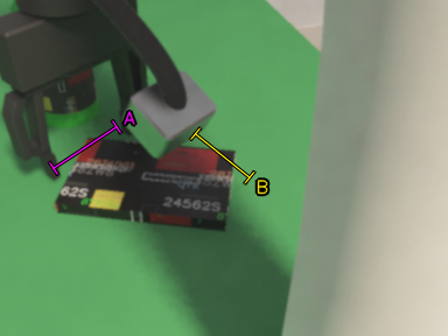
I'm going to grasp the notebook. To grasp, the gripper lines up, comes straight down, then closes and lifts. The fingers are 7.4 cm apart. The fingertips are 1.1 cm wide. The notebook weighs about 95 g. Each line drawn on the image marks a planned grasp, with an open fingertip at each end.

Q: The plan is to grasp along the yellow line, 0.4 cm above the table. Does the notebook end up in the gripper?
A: No
